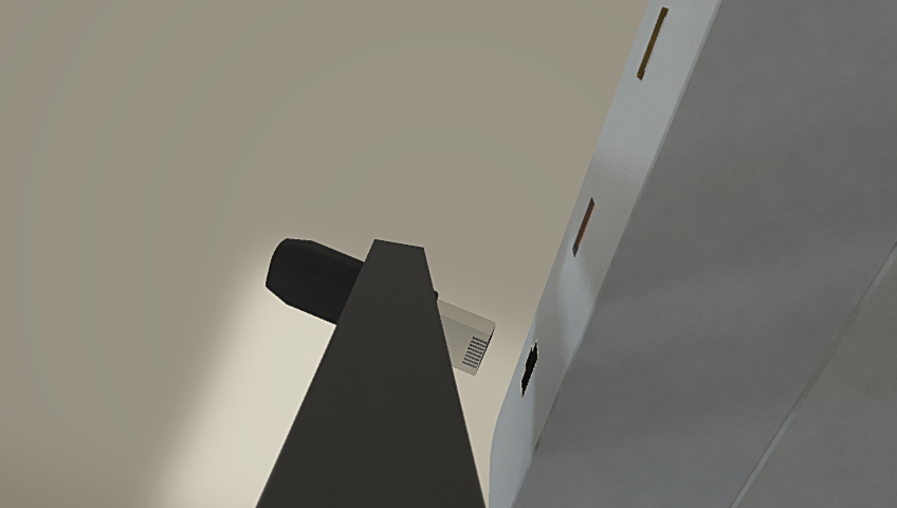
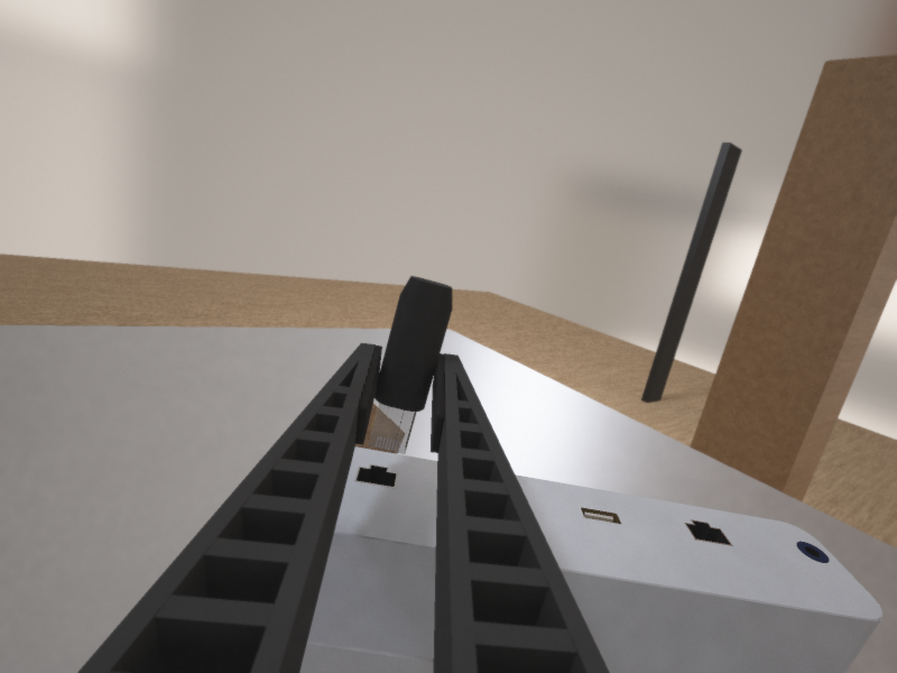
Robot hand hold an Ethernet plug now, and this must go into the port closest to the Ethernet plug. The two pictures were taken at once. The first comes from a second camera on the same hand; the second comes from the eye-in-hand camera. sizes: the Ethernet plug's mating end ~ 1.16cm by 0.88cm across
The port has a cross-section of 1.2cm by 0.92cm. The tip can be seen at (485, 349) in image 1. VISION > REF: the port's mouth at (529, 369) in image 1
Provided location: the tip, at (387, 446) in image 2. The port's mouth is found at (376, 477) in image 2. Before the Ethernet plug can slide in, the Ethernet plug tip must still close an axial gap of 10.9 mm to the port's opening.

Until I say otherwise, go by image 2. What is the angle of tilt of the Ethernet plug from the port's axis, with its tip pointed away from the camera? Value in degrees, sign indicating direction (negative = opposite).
-8

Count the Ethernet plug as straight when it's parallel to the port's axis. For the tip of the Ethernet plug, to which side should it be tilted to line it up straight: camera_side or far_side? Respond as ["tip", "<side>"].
["tip", "far_side"]

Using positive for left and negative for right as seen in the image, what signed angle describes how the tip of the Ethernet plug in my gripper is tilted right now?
5°

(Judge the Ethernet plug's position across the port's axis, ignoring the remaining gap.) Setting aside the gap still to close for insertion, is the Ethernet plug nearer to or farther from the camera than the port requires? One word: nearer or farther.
farther

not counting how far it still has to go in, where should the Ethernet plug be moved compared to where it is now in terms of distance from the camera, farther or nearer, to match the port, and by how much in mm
nearer, 2 mm

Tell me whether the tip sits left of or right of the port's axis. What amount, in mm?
1 mm right
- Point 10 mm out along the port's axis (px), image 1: (487, 359)
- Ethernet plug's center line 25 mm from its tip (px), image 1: (387, 308)
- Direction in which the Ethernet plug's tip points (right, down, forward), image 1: [0.92, 0.37, -0.07]
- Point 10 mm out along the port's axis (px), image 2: (381, 450)
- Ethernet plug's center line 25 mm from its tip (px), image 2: (407, 372)
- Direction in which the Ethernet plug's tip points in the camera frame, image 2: [-0.27, 0.95, 0.18]
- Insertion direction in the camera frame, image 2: [-0.20, 0.92, 0.33]
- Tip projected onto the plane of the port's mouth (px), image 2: (381, 474)
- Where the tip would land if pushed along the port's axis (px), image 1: (531, 360)
